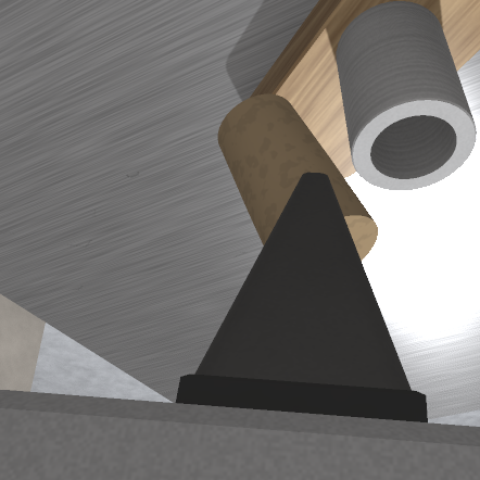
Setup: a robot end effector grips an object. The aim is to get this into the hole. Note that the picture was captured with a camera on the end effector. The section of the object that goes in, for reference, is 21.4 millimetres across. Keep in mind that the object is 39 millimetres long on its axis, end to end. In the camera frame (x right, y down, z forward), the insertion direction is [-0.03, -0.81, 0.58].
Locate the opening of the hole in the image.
[413, 149]
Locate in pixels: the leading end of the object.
[256, 128]
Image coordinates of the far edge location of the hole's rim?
[413, 178]
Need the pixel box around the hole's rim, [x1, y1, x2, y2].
[370, 115, 456, 178]
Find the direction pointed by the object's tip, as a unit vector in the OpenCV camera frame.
[-0.39, -0.77, 0.50]
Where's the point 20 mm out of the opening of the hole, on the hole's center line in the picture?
[427, 207]
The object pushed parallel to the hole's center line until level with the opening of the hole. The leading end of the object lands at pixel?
[256, 118]
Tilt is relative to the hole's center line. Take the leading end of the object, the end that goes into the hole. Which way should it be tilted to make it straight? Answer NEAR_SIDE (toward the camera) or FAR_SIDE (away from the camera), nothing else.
FAR_SIDE
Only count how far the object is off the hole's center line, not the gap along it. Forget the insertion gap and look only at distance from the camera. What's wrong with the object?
Too close to the camera.
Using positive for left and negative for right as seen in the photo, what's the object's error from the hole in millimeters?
+37 mm
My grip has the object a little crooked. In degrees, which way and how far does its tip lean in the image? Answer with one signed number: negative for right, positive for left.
20°
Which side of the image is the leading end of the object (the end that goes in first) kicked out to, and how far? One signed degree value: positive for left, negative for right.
20°
